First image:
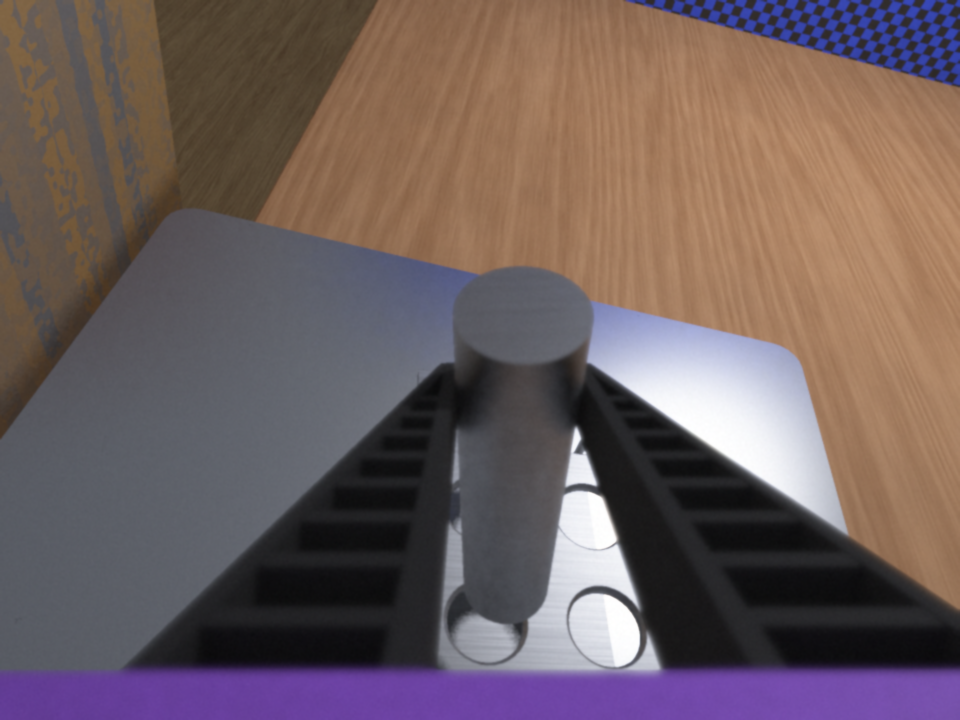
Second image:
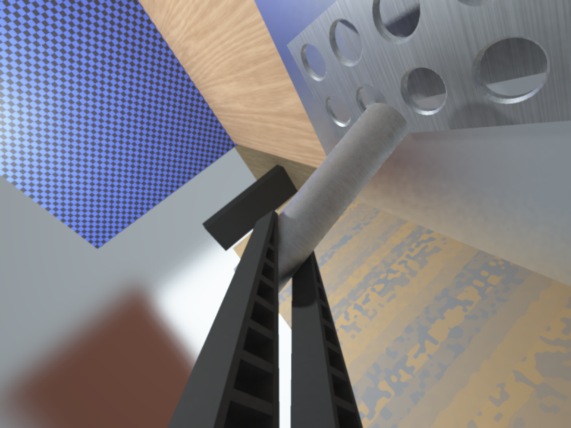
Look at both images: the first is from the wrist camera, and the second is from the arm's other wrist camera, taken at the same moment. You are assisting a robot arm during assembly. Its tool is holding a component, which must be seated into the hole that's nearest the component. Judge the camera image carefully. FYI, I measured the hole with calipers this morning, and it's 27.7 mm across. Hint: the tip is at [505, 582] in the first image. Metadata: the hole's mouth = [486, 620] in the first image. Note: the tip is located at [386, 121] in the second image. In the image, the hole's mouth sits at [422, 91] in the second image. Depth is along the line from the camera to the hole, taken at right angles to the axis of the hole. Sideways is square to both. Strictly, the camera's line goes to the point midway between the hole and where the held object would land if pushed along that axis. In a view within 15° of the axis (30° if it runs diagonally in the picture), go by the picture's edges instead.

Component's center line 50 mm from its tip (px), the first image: [511, 501]
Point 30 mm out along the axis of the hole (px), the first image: [505, 584]
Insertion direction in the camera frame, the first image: [-0.20, 0.66, 0.73]
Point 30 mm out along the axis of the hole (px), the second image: [388, 120]
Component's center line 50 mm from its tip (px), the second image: [333, 186]
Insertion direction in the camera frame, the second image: [0.75, -0.63, 0.18]
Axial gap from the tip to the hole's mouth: 31.1 mm
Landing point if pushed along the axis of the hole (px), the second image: [421, 92]
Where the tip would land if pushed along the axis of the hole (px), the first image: [486, 619]

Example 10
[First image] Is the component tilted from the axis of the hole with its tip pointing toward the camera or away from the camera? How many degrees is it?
Away, 5 degrees

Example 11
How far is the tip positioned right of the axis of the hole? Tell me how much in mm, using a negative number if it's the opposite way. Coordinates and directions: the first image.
-0.2

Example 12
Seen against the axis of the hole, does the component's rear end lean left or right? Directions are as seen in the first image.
Left

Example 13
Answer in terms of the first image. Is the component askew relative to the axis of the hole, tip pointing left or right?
Right

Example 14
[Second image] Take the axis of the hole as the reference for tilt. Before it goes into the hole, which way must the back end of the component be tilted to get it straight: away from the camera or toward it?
The back end must be tilted 5° toward the camera.
